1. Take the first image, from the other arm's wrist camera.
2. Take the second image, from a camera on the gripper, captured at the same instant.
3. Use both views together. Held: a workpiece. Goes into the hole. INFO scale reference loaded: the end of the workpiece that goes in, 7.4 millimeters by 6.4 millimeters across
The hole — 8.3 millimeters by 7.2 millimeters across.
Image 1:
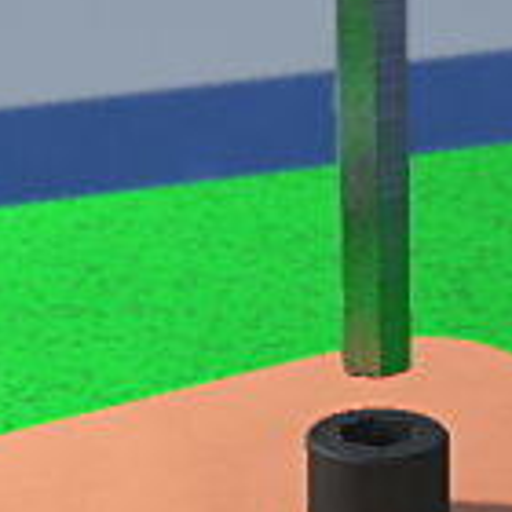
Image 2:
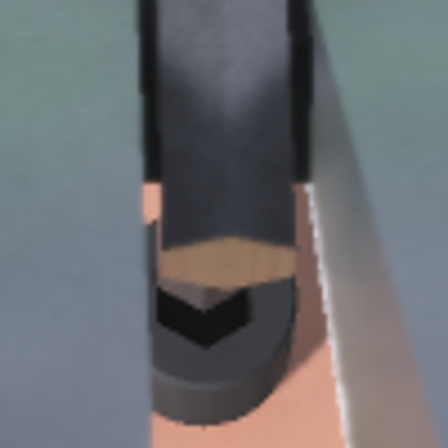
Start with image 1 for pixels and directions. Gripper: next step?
It's lined up and straight, so slide it straight in.

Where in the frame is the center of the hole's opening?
[377, 432]

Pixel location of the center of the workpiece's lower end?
[375, 368]

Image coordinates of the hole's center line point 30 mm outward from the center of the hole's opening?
[372, 137]

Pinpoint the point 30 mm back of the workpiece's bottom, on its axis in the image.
[370, 67]

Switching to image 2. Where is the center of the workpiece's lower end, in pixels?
[202, 263]

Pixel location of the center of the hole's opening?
[203, 294]

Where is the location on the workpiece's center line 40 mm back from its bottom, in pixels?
[210, 40]

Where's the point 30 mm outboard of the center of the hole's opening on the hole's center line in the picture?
[213, 146]

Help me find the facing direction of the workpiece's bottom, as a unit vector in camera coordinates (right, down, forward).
[0.02, 0.53, 0.85]

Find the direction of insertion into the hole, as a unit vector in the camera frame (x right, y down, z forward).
[0.01, 0.53, 0.85]

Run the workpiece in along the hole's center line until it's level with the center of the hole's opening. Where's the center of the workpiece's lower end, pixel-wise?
[201, 293]

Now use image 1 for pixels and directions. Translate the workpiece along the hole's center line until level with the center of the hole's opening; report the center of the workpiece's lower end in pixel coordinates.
[376, 431]
